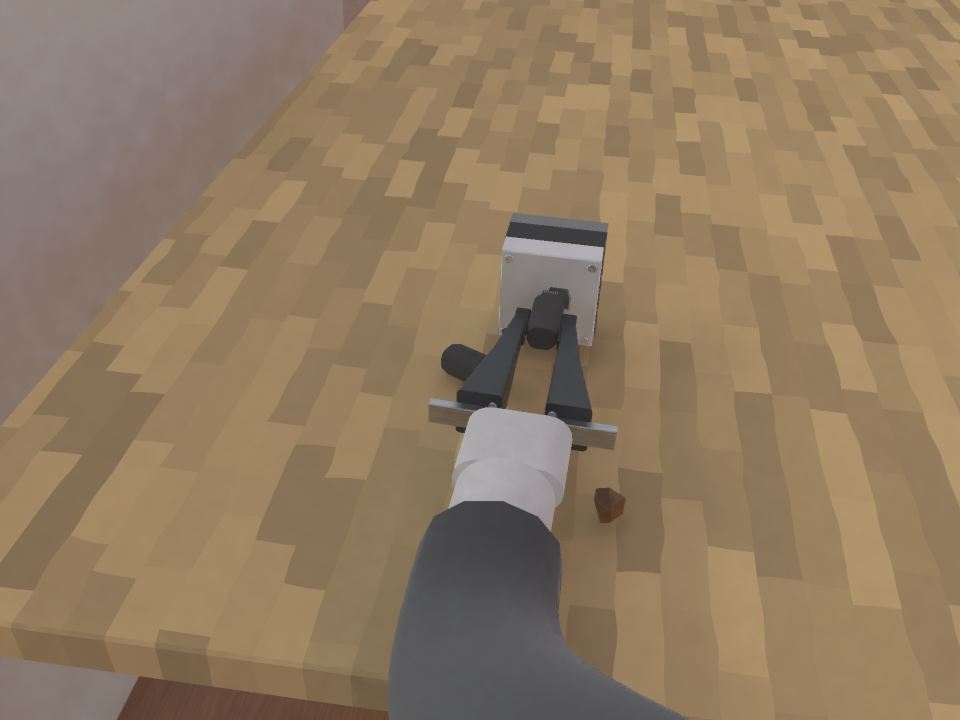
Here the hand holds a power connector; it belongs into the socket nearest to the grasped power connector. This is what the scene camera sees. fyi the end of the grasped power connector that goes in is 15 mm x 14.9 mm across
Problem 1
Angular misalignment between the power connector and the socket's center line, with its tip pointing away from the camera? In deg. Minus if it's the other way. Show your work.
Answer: Tip at x=550, y=299
30 mm back along its center line: x=544, y=323
If it were straight, that would be at x=544, y=323
The difference has a component of 0.0 px further from the camera
At about 1.25 px/mm, that's 0.0 / 1.25 = 0.0 mm
Its tail end leans asin(0.0 / 30) = 0° that way
Answer: 0
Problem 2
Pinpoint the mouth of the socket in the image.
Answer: x=558, y=298
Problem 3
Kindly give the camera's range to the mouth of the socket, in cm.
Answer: 65.5 cm
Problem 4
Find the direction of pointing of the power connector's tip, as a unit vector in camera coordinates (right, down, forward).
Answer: [0.18, -0.57, 0.80]
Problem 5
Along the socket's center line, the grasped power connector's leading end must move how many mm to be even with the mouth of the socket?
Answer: 1.9 mm
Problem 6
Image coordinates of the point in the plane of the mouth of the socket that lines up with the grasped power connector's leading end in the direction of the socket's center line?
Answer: x=550, y=298
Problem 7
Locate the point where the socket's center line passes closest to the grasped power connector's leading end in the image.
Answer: x=557, y=300
